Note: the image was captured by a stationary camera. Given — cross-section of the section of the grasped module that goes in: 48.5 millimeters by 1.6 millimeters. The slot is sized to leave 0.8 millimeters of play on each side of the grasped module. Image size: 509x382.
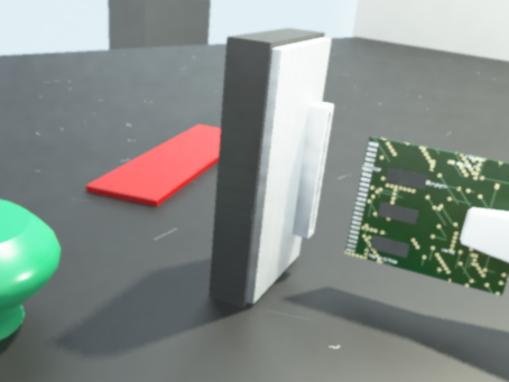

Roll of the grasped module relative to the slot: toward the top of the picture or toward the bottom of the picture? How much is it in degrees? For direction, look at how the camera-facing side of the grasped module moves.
6° up

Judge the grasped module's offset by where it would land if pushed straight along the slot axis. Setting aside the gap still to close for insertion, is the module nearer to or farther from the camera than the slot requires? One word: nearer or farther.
farther

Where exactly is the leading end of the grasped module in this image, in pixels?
[356, 196]

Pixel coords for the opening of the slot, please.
[320, 174]

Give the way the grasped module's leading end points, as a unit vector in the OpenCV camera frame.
[-0.90, -0.27, 0.36]

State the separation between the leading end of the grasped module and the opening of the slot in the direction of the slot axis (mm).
16

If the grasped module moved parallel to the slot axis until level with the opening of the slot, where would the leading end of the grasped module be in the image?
[319, 188]

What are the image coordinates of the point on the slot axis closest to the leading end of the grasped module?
[358, 183]

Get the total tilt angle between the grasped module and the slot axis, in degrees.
0
